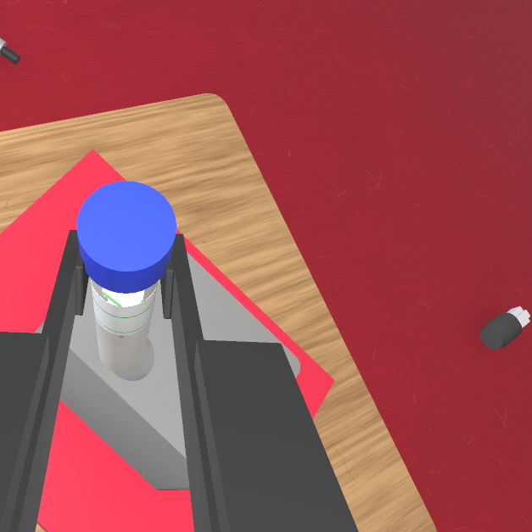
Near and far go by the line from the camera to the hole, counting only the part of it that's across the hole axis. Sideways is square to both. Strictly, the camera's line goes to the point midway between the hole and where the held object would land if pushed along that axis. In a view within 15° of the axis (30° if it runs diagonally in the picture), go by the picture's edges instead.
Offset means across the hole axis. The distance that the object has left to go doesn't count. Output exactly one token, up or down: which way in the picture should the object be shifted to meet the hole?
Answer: down
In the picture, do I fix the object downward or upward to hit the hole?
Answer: Fix it downward in the picture.
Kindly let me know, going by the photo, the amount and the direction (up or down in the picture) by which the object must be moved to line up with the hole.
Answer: Down, 2.5 mm
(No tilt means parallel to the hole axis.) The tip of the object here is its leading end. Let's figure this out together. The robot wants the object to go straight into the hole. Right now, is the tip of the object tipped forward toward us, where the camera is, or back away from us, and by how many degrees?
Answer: Back away from us, 18 degrees.
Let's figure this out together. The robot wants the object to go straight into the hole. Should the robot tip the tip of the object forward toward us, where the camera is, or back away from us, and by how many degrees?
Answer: Forward toward us, 18 degrees.
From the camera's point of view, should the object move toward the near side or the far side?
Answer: Toward the far side.
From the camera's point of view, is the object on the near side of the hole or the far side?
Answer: The near side.
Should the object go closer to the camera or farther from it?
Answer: Farther
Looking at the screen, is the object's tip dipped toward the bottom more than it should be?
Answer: Yes
